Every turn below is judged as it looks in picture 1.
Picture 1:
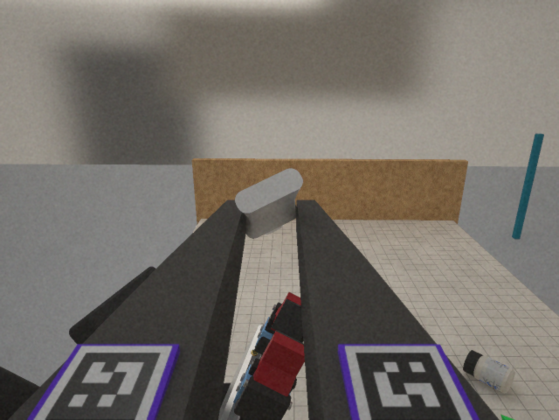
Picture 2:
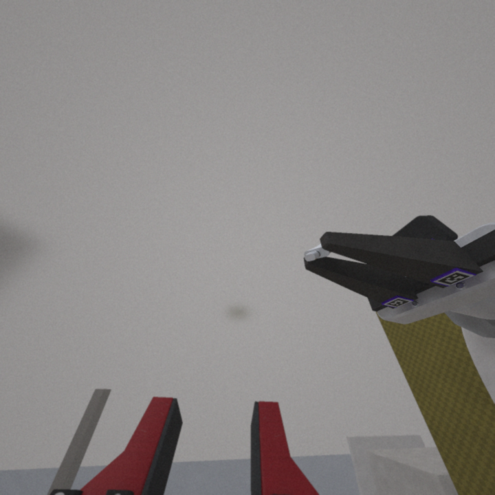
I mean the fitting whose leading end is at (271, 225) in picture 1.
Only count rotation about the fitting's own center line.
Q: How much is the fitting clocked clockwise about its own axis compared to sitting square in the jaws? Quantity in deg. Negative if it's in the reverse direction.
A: -28
